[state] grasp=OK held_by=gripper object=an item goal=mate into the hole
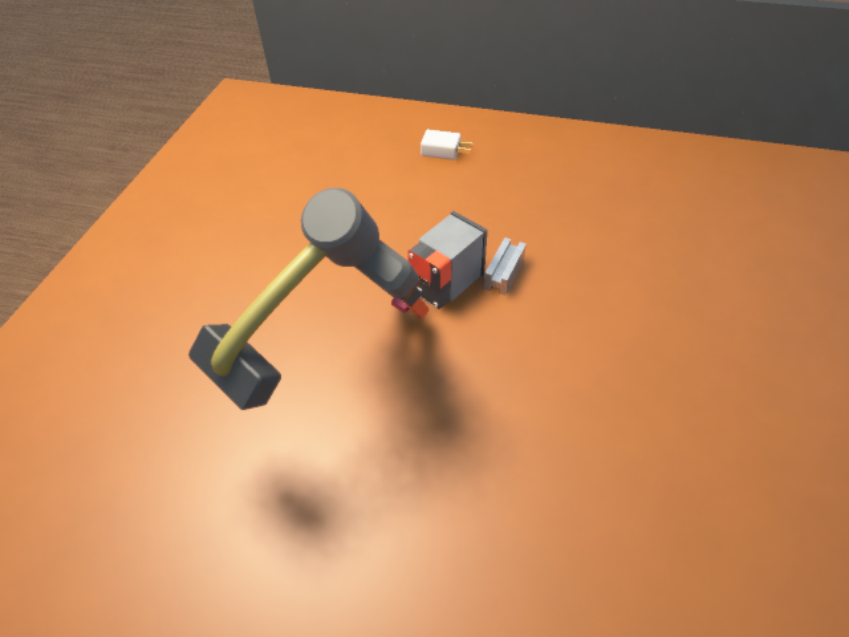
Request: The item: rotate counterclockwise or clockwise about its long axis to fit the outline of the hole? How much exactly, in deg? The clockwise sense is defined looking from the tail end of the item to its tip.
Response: Unclear from this view: probably between 11° clockwise and 39° counterclockwise. A closer look or another angle would help.

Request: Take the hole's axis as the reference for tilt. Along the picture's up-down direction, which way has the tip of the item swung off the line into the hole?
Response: Upward

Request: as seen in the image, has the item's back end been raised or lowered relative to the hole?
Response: it's been lowered.

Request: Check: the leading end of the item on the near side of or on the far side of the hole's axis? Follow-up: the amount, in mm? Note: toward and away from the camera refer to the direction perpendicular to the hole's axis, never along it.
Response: Unclear from this view: probably between 4.0 mm to the near side and 7.0 mm to the far side. I'd look again from closer, or from another side.

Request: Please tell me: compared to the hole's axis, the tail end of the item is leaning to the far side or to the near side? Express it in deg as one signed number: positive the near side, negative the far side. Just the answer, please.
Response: 3

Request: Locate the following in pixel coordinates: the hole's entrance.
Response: (423, 280)

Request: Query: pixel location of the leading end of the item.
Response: (417, 287)

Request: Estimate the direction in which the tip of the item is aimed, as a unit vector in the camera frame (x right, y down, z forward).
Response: [0.60, -0.62, 0.50]

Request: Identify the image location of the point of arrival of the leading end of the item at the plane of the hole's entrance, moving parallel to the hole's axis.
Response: (423, 282)
